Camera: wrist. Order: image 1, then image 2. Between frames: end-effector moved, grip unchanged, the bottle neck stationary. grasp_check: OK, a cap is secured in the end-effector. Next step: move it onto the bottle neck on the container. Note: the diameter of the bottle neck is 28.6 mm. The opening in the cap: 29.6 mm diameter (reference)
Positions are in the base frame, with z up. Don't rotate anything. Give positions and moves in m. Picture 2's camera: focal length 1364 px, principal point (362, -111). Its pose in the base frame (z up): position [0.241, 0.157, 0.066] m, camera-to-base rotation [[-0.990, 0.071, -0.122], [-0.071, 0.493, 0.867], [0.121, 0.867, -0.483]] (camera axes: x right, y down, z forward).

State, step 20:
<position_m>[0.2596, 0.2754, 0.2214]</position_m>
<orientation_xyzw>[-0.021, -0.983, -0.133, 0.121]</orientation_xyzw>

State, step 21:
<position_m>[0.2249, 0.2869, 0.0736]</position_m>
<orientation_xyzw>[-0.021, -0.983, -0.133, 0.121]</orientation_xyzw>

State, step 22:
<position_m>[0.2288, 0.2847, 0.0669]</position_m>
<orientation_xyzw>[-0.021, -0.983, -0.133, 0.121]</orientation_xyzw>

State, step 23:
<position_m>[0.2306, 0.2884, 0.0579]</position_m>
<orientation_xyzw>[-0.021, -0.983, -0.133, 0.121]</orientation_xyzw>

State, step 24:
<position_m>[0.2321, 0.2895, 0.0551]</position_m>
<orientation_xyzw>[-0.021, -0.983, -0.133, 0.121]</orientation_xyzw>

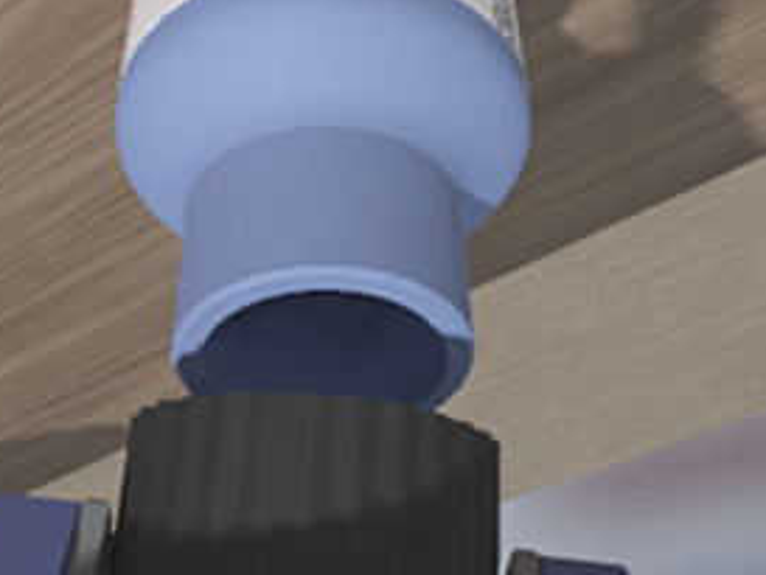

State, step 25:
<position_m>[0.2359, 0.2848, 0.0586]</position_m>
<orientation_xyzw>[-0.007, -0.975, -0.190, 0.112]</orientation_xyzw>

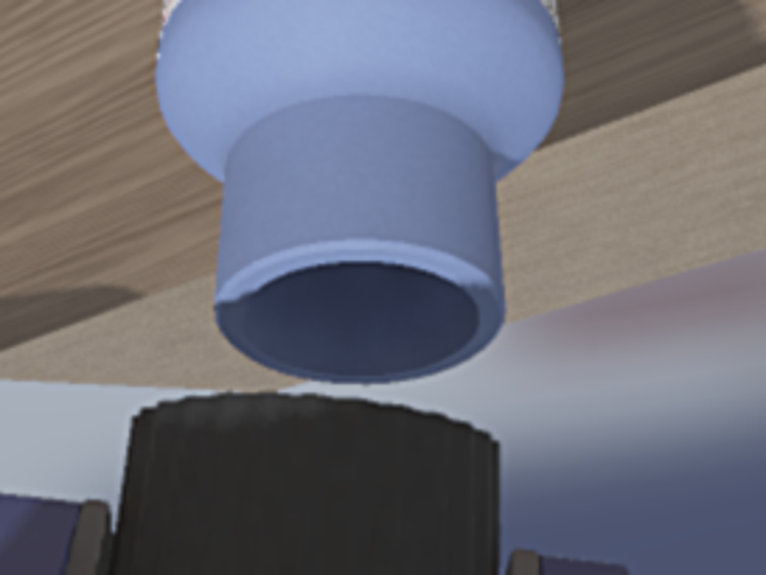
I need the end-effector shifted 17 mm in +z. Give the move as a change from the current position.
[0.0000, 0.0000, 0.0170]

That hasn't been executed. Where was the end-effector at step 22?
[0.2288, 0.2847, 0.0669]

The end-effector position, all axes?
[0.2359, 0.2848, 0.0586]
